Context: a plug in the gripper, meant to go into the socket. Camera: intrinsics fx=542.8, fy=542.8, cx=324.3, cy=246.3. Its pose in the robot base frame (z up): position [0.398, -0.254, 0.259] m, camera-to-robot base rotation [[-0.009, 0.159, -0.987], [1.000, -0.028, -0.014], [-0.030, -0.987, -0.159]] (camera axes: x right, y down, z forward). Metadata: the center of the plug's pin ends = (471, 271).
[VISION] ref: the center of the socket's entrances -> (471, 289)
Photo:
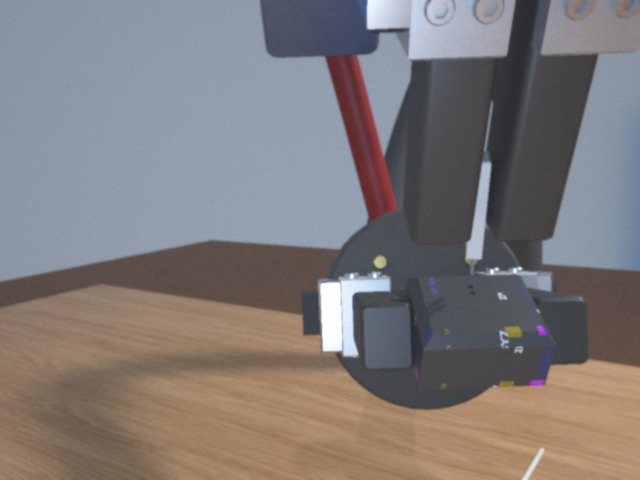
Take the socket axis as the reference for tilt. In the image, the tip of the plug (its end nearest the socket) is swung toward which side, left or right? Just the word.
right
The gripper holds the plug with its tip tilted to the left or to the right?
The tip is tilted to the right.
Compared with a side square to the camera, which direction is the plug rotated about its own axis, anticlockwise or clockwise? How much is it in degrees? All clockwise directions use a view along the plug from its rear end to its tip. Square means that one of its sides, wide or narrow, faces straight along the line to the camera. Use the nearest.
Can't tell exactly from this view: probably between 1° clockwise and 29° anticlockwise. A closer look or another angle would help.
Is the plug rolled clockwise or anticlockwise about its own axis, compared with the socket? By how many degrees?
Unclear from this view: somewhere between 22° clockwise and 7° anticlockwise. I'd look again from closer, or from another side.
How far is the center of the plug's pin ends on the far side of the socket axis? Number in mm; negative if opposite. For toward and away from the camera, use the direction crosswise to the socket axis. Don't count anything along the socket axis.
+1.0
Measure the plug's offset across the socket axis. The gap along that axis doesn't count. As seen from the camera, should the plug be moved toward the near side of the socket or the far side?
near
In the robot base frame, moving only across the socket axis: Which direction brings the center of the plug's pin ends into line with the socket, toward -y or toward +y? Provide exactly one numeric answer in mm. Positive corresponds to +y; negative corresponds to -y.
+0.3
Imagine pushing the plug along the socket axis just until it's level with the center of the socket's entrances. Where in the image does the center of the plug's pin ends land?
(469, 286)
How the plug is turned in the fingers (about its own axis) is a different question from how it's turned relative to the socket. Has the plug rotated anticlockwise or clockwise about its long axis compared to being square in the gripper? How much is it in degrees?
Unclear from this view: probably between 23° clockwise and 7° anticlockwise. I'd look again from closer, or from another side.
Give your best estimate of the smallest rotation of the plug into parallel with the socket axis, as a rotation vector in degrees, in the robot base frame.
[-3, 0, 1]
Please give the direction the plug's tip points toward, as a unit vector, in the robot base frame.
[-0.43, 0.05, -0.90]
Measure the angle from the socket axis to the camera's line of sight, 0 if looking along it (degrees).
52
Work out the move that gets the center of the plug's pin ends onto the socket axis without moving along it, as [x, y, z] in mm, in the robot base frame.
[1.0, 0.3, -0.5]
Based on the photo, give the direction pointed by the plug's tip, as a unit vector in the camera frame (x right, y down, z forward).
[0.08, 0.82, 0.56]
